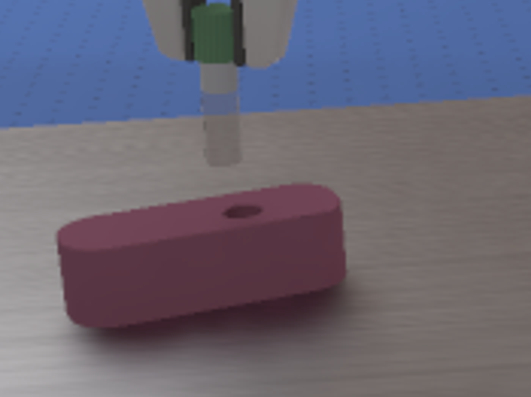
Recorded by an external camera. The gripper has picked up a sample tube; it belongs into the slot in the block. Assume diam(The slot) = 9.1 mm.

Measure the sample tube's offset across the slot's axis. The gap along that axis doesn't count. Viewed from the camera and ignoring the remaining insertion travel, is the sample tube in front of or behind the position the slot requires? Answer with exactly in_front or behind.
behind
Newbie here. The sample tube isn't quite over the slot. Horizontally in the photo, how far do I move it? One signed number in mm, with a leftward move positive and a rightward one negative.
-3 mm
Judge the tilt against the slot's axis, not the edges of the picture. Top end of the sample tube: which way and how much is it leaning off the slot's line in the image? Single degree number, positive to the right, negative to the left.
2°
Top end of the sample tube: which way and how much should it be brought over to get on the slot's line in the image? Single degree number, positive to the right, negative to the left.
-2°
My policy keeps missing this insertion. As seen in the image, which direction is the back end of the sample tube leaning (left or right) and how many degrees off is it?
Right, 2 degrees
